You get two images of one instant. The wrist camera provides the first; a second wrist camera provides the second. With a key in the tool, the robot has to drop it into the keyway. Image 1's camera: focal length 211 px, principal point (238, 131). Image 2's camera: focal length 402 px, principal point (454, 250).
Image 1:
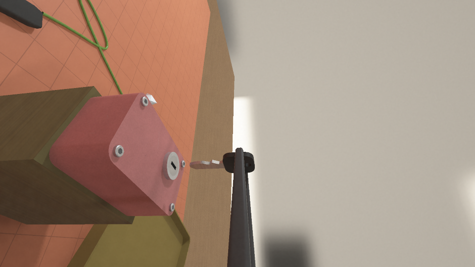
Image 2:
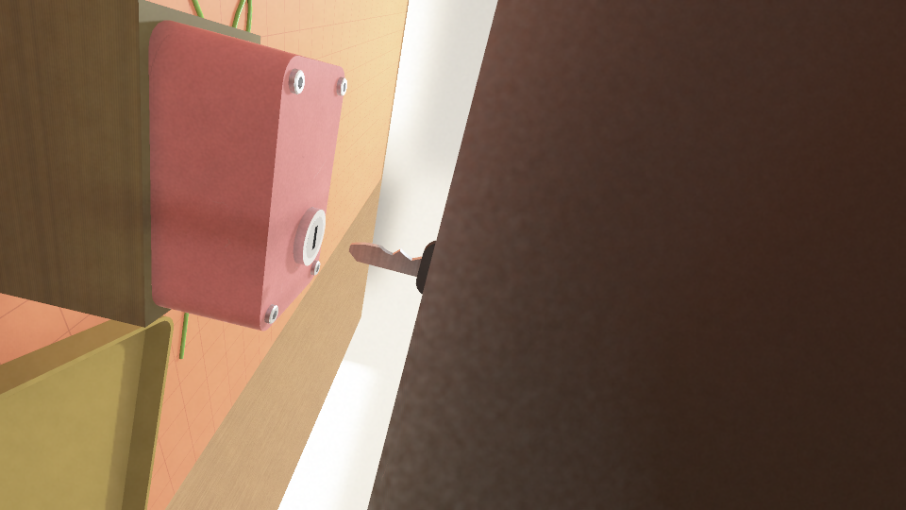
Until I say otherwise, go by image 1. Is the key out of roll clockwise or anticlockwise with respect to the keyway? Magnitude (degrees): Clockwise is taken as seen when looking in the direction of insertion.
0 degrees
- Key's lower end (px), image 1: (190, 164)
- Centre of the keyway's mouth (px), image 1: (173, 165)
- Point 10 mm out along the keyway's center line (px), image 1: (187, 165)
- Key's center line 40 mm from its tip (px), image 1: (250, 162)
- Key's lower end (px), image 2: (350, 246)
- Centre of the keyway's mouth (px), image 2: (314, 237)
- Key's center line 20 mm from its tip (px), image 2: (411, 262)
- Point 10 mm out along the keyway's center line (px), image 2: (345, 245)
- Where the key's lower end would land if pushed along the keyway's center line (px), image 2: (314, 237)
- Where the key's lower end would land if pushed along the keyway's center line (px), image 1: (173, 165)
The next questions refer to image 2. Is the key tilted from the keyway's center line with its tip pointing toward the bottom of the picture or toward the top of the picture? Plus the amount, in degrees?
0 degrees
